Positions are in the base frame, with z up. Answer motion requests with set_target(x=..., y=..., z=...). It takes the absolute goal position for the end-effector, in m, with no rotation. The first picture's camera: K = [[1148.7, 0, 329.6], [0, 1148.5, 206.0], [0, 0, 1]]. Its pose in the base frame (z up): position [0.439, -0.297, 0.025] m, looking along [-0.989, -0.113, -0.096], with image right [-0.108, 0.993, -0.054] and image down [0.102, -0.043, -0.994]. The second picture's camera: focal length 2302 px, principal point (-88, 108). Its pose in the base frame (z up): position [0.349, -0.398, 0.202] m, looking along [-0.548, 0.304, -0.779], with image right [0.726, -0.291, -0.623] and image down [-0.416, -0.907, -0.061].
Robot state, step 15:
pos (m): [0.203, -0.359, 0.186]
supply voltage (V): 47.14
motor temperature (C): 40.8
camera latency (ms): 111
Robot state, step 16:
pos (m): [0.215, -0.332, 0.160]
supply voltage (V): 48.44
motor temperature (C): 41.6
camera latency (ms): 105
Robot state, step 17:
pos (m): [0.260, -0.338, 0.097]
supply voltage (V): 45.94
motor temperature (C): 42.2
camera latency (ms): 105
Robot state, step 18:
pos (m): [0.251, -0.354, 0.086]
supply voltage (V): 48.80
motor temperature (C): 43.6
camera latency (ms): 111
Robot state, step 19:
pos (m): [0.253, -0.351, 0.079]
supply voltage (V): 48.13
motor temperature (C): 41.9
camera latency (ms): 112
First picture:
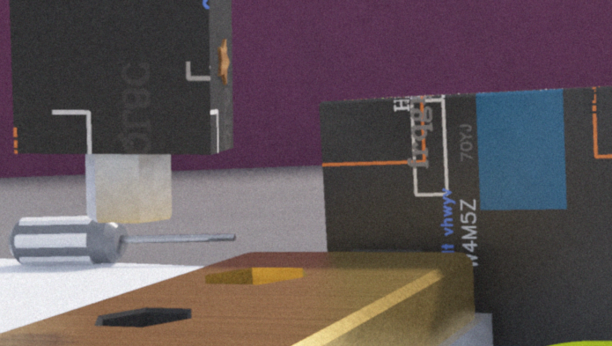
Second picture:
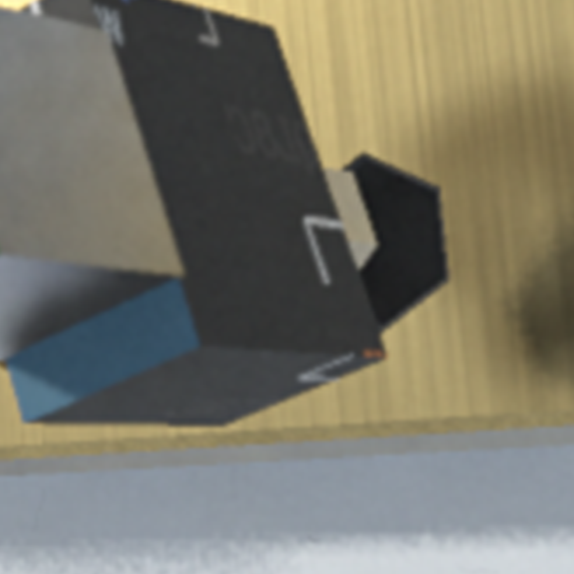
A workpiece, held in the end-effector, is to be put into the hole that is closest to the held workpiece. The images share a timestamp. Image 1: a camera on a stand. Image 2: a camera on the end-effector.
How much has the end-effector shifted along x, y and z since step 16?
[0.038, -0.019, -0.081]
